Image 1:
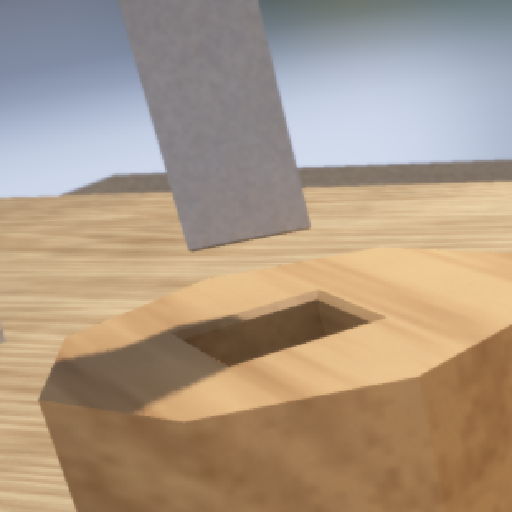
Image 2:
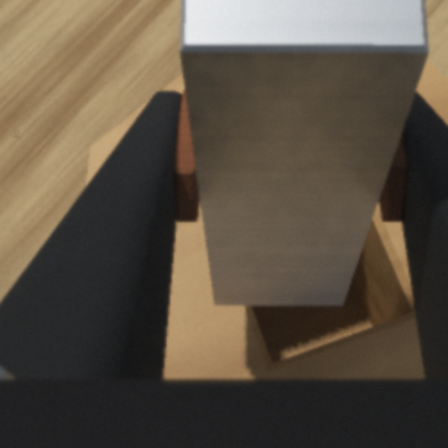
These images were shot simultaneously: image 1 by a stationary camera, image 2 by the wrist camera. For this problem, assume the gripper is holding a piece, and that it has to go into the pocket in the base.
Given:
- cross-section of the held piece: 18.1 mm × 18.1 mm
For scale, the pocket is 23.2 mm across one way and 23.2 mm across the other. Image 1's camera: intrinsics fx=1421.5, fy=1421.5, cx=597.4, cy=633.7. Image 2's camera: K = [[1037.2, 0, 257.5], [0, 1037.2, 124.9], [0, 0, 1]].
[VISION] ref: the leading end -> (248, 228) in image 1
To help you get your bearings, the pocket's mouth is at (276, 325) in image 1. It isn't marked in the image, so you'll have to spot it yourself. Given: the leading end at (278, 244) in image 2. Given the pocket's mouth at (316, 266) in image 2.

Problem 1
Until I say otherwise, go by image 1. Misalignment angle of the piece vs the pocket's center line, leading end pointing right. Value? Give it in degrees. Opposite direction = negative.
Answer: 0
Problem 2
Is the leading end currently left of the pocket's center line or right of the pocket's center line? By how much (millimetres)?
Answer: left, 0.5 mm
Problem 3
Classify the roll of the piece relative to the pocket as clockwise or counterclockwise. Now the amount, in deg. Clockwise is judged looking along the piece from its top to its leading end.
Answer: clockwise, 20 deg
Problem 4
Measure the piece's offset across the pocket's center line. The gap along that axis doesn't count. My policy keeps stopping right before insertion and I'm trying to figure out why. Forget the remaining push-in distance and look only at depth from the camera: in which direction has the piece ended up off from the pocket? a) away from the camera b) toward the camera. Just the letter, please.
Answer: a
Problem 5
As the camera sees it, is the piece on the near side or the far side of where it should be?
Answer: the far side
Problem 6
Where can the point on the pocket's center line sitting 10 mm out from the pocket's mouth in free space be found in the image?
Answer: (260, 260)
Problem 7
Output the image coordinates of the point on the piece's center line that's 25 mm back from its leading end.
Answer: (204, 54)
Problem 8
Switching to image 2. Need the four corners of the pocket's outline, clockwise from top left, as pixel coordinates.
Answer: (221, 224), (356, 177), (413, 310), (272, 362)
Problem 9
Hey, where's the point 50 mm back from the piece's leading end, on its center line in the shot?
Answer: (289, 99)
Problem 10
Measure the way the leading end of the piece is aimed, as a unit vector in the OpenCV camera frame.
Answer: [-0.01, 0.40, 0.92]
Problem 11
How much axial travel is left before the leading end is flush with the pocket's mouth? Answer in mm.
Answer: 13.7 mm
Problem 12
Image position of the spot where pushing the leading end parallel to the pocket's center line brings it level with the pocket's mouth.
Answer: (275, 270)
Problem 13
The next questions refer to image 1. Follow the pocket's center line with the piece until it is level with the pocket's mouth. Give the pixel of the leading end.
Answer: (270, 315)
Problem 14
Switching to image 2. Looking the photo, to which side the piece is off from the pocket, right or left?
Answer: Left
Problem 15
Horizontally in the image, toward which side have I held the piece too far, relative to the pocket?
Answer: The left.
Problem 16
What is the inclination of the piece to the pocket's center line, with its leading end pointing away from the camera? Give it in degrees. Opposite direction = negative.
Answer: 0
